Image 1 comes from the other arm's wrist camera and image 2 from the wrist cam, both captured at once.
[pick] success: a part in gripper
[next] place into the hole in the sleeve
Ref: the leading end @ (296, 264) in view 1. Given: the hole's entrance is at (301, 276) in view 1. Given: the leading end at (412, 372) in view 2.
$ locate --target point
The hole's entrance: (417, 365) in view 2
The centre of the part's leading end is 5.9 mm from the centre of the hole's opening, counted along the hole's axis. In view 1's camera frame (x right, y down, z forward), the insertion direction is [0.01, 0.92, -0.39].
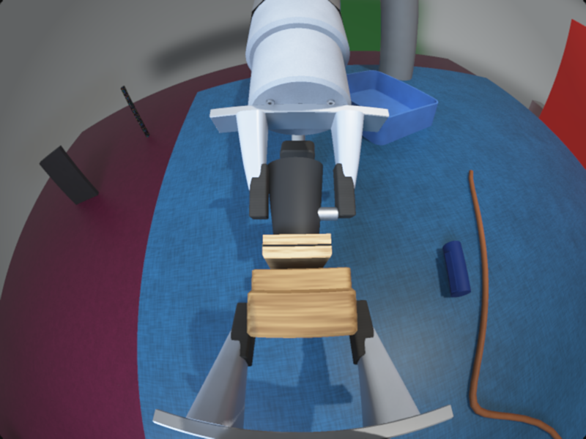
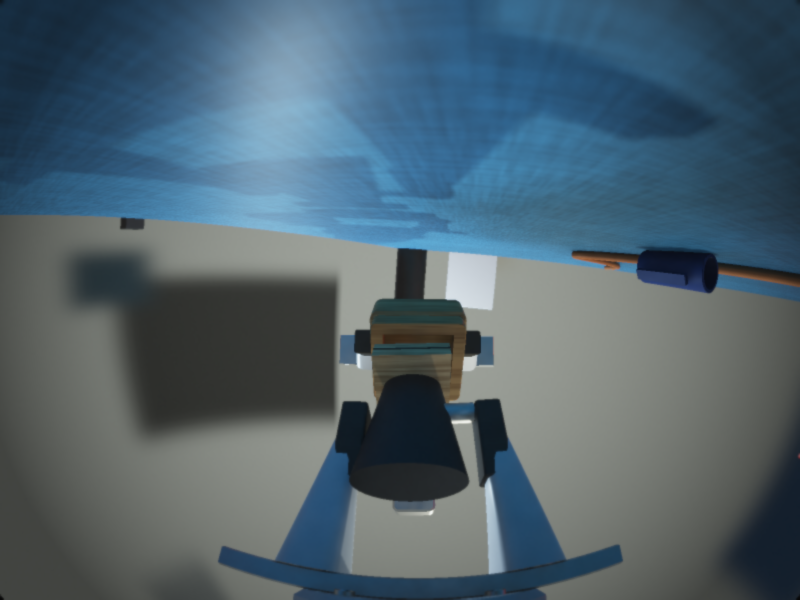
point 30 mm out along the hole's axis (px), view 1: (300, 219)
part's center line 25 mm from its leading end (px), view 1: (296, 217)
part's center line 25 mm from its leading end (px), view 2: (411, 411)
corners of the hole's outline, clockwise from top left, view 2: (382, 334), (454, 335), (449, 392), (384, 391)
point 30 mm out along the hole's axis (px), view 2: (417, 409)
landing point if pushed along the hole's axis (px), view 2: (412, 365)
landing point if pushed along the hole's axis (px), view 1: (297, 276)

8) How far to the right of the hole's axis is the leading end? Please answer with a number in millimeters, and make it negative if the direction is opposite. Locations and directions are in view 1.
-2.1

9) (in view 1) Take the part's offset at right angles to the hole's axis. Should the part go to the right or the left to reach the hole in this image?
The right

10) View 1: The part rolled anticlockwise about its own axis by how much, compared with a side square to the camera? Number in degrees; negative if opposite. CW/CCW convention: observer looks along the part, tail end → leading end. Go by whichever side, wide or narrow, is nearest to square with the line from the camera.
0.9

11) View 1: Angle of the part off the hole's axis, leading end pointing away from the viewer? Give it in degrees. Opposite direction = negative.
0.2

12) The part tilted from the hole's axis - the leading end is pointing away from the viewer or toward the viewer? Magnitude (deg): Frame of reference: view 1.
away, 0.2°

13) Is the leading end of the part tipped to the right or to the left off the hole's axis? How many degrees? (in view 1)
right, 0.1°

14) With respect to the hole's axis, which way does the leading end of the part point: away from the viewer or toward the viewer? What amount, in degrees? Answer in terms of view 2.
toward, 0.2°
